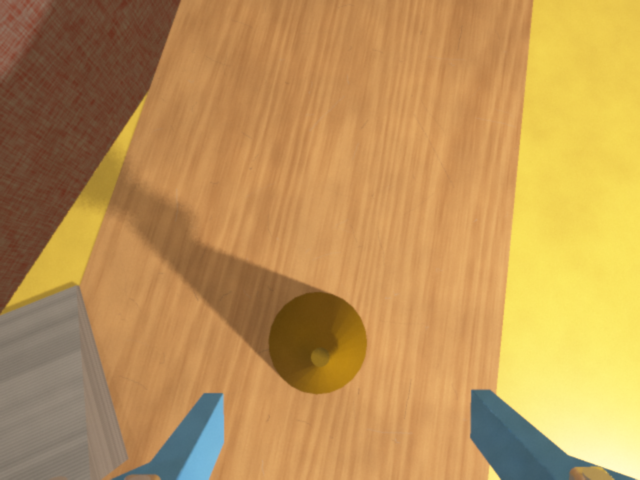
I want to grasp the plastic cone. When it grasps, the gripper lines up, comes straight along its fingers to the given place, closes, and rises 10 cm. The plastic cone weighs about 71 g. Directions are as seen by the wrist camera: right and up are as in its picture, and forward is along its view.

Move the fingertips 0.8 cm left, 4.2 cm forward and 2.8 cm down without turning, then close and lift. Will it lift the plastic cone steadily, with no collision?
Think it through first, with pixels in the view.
Open fingertips: [231, 432] and [407, 430]
Their height above the table: 5.2 cm
Way in: clear.
Between the pads: nothing. They close 1.6 cm to the side of it.
Answer: No.

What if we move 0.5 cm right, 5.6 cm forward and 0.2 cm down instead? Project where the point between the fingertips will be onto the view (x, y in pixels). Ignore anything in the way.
[348, 358]

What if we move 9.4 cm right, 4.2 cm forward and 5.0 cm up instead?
[565, 245]
